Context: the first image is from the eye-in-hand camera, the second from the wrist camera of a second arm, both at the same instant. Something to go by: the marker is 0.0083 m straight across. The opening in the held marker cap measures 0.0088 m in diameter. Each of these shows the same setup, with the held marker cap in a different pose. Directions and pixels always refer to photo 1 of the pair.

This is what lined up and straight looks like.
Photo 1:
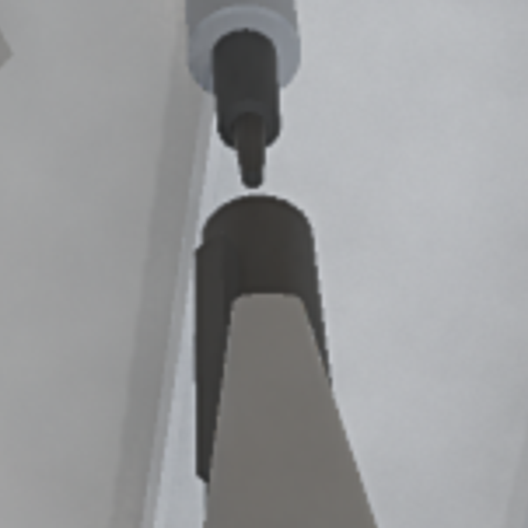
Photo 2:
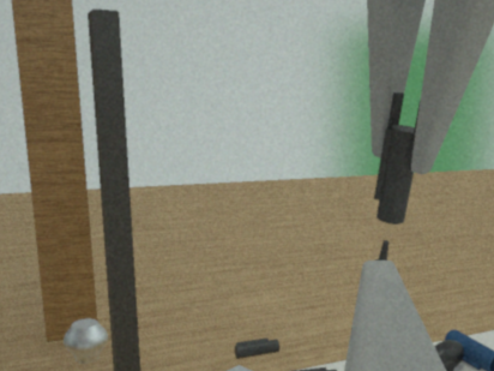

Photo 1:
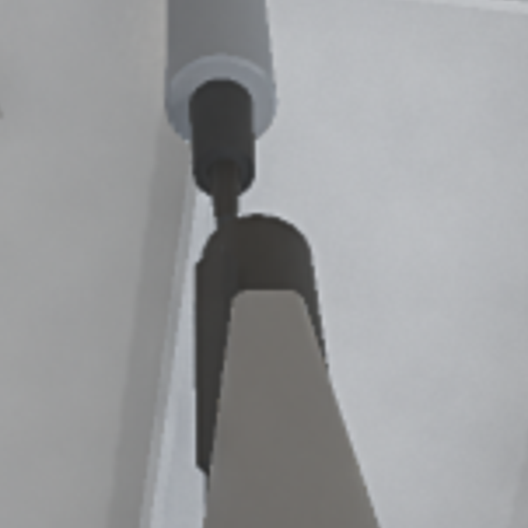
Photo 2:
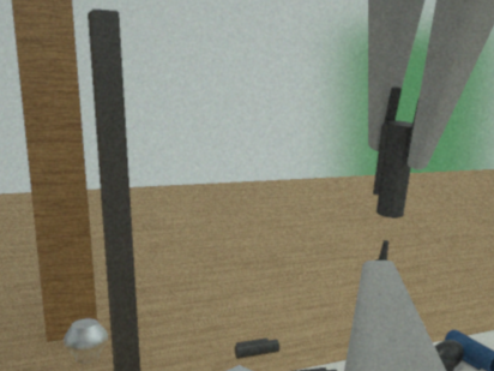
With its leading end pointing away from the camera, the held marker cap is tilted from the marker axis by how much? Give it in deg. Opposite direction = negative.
3

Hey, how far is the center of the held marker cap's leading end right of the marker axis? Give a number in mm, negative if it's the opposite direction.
3
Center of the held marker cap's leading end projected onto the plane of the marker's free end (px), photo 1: [251, 200]

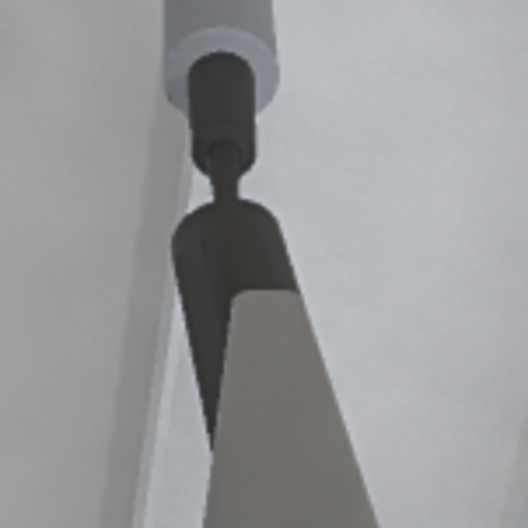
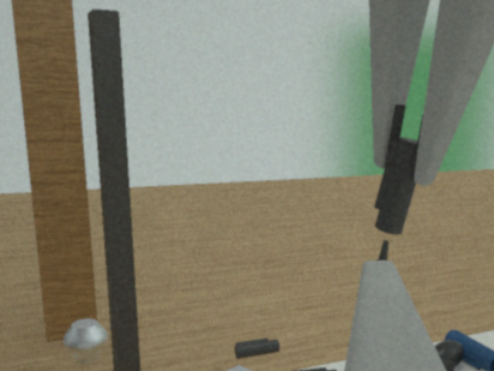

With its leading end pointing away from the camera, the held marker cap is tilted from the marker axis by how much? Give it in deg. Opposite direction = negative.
-1

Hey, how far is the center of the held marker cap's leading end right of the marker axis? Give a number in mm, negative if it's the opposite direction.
0
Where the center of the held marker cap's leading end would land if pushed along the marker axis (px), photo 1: [224, 210]

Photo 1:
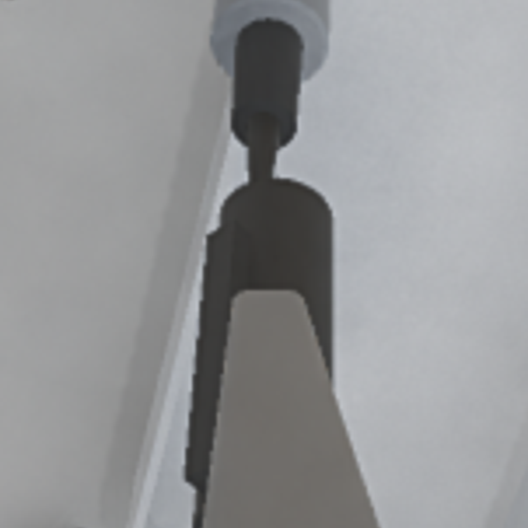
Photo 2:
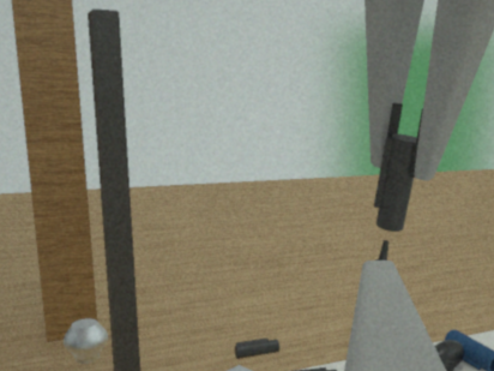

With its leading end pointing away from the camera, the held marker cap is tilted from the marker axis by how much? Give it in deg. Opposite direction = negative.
-1

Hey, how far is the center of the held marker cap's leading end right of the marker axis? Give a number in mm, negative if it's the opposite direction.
2
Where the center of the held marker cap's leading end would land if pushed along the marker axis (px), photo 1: [278, 180]

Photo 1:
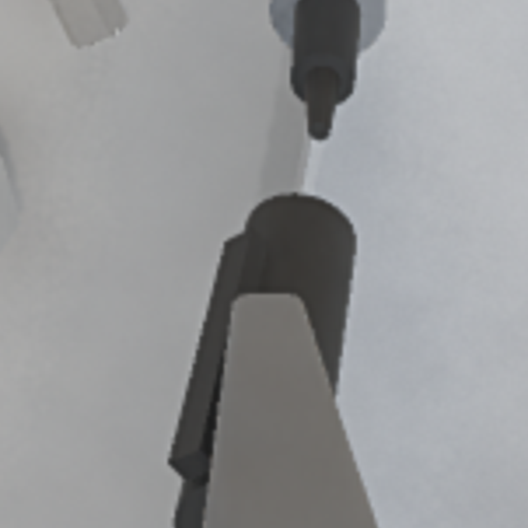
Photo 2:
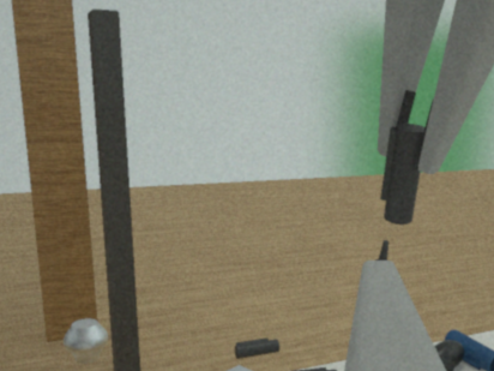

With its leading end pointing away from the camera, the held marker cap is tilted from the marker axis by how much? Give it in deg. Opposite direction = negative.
-1

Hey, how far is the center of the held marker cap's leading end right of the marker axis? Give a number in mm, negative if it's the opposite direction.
-1
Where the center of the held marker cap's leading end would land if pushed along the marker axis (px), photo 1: [306, 167]

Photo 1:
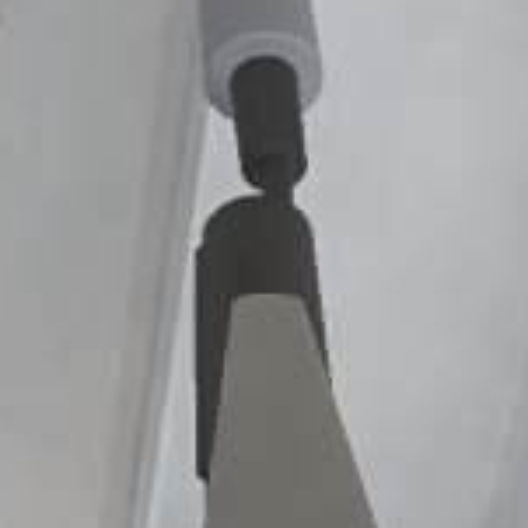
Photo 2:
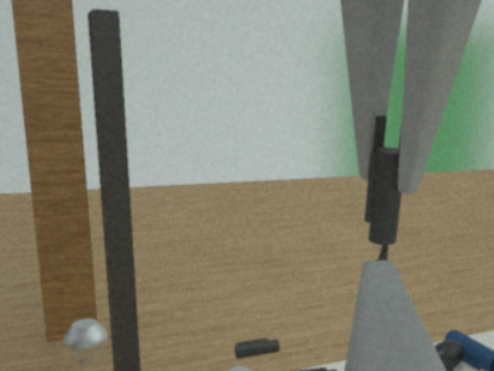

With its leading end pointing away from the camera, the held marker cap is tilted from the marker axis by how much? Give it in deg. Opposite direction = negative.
4

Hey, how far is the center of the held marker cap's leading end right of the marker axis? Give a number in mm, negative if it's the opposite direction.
-3
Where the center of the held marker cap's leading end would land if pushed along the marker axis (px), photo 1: [256, 232]
